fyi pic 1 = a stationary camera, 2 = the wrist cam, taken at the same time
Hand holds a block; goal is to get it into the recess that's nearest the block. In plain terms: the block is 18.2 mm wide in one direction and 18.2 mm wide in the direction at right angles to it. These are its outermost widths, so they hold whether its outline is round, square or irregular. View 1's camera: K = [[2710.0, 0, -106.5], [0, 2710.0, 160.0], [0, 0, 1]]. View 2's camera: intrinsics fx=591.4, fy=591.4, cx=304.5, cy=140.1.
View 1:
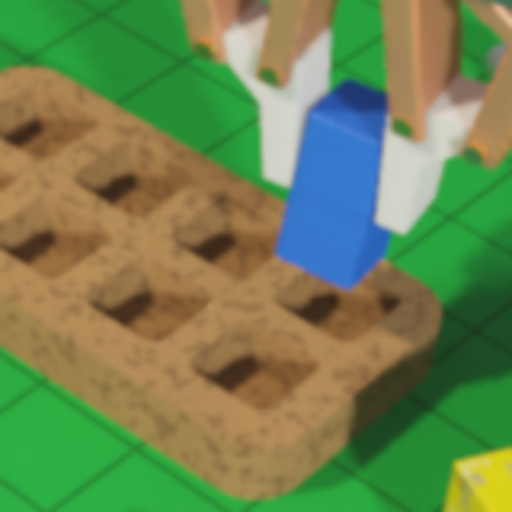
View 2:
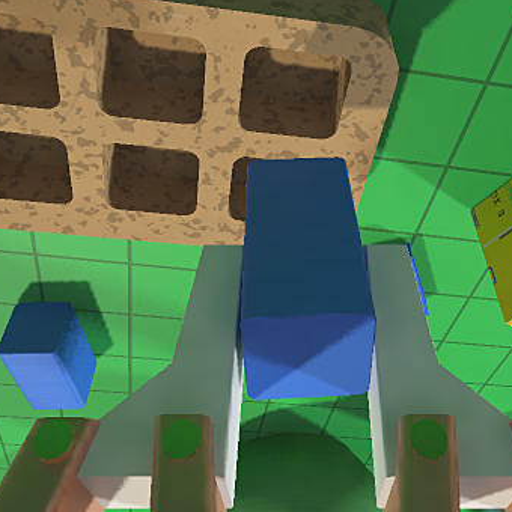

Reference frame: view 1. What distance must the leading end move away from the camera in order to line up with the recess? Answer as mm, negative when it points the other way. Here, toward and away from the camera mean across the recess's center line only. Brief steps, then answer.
View 1: leading end at (330, 254), recess at (337, 299)
View 2: leading end at (297, 196), recess at (293, 95)
Let g be the gap along the axis, d the offset away from view 1's camera, and s the offset to the right in view 1
s ≈ -2.9 mm
In view 1 it looks 9.0 mm out along the axis: 0.75 g + 0.66 d = 9.0
In view 2 it looks 19.1 mm out along the axis: 0.59 g - 0.75 d - 0.31 s = 19.1
Solving: g = 19.7 mm, d = -8.8 mm
Answer: +8.8

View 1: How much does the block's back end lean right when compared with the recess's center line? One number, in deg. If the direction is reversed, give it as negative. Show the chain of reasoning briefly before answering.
Leading end at (330, 254)
30 mm back along its center line: (360, 136)
If it were straight, that would be at (347, 142)
The difference has a component of 11.6 px right
At about 5.0 px/mm, that's 11.6 / 5.0 = 2.3 mm
Its back end leans asin(2.3 / 30) = 4° that way, so its leading end points left
Answer: +4

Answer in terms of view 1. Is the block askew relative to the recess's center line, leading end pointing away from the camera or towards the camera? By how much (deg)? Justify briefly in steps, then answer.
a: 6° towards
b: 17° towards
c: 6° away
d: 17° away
Leading end at (330, 254)
30 mm back along its center line: (360, 136)
If it were straight, that would be at (347, 142)
The difference has a component of 8.9 px away from the camera
At about 3.03 px/mm, that's 8.9 / 3.03 = 2.9 mm
Its back end leans asin(2.9 / 30) = 6° that way, so its leading end points towards the camera
Answer: a

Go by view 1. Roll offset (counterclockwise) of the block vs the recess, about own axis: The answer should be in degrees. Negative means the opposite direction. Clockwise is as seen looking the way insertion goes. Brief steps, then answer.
Across its leading end, its midline runs from (292, 236) to (369, 272)
Matched to the recess, that would run from (295, 233) to (365, 275)
So it's rolled about 9° counterclockwise
Answer: +9

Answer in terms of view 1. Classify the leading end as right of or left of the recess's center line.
Left

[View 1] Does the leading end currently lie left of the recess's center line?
Yes

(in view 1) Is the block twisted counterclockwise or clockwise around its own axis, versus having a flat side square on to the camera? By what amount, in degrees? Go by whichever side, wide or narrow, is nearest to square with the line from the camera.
19° clockwise

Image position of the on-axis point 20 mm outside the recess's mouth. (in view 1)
(348, 228)

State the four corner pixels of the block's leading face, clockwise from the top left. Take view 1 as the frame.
(271, 255), (311, 217), (388, 253), (349, 292)

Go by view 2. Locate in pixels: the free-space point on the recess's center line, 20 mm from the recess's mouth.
(293, 161)

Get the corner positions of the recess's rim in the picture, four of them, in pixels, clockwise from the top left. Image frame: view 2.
(246, 44), (355, 58), (334, 140), (236, 130)

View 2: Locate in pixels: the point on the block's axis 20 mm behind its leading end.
(302, 274)

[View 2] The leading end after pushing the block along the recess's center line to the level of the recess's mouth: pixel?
(296, 130)

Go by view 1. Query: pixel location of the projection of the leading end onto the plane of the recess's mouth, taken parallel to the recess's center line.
(319, 323)
